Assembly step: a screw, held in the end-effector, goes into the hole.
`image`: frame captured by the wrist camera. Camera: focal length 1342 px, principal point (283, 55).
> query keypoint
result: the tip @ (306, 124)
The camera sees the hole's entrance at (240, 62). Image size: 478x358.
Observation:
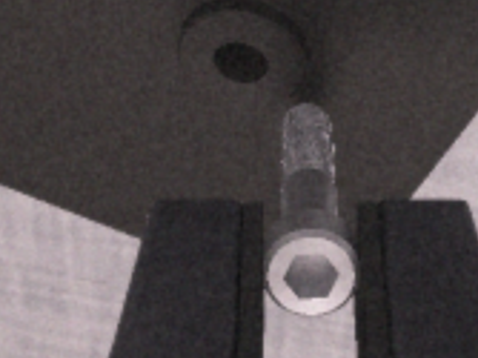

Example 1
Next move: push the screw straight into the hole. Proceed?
No. Tilt the screw's rear end 4.4° left and 26.3° away from the camera, pivoting on its tip. Shift the screw 9.4 mm left and 6.1 mm toward the camera. Then guide it straight in.
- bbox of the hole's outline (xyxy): [213, 42, 268, 82]
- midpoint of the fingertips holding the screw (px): (309, 247)
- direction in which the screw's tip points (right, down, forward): [0.00, -0.32, 0.95]
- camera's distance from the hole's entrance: 15.9 cm
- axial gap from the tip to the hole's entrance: 1.4 mm
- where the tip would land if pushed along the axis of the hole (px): (308, 116)
